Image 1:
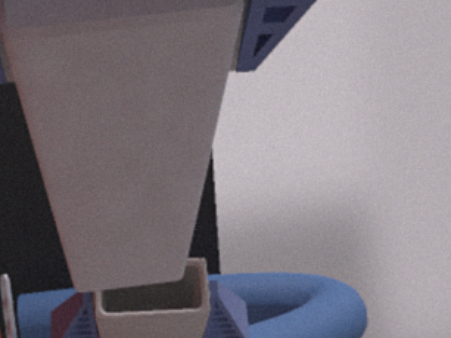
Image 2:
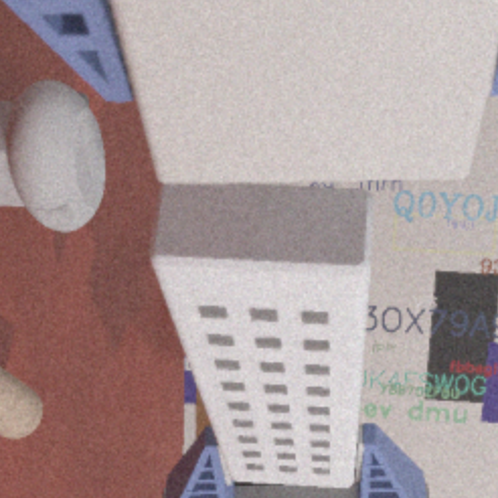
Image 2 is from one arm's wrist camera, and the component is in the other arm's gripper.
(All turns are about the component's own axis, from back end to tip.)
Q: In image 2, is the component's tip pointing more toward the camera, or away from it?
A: Toward
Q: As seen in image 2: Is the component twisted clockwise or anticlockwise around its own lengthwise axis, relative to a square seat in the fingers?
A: Clockwise
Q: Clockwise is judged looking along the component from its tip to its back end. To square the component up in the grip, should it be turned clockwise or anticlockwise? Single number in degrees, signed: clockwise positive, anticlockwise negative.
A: -5
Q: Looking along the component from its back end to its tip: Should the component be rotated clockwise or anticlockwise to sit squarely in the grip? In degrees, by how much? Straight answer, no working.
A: Clockwise, 5 deg
